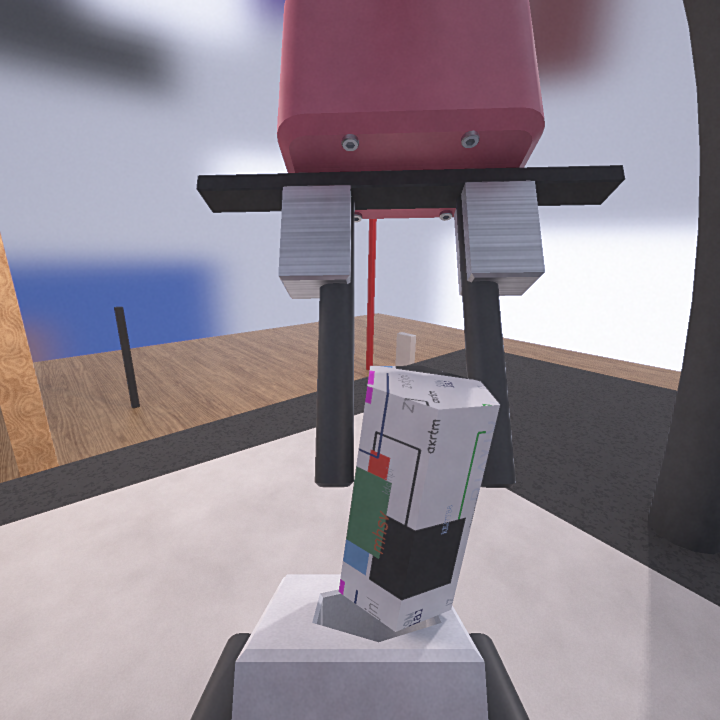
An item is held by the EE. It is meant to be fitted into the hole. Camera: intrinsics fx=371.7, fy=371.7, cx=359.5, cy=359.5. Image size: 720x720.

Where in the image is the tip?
[393, 574]
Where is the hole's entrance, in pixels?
[375, 606]
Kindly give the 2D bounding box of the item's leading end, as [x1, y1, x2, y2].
[339, 534, 449, 629]
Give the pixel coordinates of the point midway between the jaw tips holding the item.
[413, 486]
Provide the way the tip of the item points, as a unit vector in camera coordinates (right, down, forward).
[-0.13, 0.96, 0.25]
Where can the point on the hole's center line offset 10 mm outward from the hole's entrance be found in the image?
[375, 568]
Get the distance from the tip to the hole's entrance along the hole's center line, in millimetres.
8 mm
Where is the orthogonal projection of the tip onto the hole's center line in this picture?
[375, 575]
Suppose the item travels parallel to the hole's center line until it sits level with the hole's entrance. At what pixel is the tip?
[394, 605]
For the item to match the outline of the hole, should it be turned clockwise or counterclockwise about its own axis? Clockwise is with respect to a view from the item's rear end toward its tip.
counterclockwise
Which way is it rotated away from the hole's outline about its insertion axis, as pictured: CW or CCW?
CW
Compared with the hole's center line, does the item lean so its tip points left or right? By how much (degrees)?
left, 9°
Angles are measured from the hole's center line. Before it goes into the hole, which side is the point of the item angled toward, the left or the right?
It's angled toward the left.
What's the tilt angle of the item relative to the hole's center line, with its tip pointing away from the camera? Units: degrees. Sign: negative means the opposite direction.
+27
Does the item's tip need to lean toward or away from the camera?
It needs to lean toward the camera.
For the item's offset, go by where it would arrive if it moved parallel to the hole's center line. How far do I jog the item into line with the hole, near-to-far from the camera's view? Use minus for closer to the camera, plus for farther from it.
-1 mm
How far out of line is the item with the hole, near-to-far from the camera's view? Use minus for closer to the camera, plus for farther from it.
+1 mm
